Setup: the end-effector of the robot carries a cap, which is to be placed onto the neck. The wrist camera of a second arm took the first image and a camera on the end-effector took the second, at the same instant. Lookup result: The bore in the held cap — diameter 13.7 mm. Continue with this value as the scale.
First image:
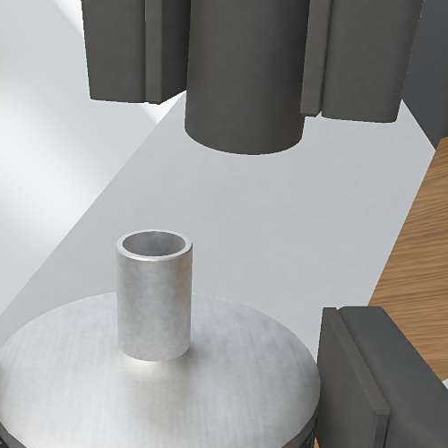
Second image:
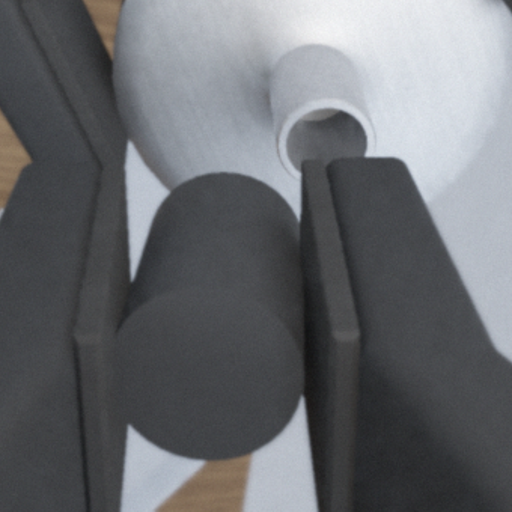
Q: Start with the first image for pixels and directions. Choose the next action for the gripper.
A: Swing the cap's tail end 2.2° left and 8.6° farther from the camera, pivoting on its leading end. Shift the cap 12.7 mm left and 1.6 mm farther from the camera. Then push it straight on.
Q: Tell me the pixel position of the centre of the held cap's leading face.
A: x=242, y=131
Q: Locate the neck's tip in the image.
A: x=154, y=243
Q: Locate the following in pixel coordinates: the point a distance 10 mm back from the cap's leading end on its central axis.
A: x=250, y=60
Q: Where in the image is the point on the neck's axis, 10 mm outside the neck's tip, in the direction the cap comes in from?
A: x=154, y=182
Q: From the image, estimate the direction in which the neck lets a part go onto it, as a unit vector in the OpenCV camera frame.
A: [0.00, 0.91, 0.42]
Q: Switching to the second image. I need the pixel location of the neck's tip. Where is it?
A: x=326, y=144
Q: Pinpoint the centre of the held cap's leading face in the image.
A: x=225, y=243
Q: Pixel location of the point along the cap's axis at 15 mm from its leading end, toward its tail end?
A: x=215, y=309
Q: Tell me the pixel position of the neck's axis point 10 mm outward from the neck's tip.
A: x=335, y=184
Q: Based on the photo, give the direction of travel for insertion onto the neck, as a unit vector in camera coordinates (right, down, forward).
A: [0.00, -0.40, 0.92]
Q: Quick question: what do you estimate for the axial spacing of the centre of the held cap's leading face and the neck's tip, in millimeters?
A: 18.4
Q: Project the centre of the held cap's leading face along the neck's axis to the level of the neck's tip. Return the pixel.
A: x=223, y=163
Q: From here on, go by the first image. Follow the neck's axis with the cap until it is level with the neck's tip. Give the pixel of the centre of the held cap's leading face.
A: x=236, y=249
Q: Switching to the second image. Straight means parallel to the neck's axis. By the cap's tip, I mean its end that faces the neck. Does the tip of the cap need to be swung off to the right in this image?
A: No.
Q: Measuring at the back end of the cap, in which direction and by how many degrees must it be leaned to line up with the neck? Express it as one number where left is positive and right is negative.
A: -3.7°
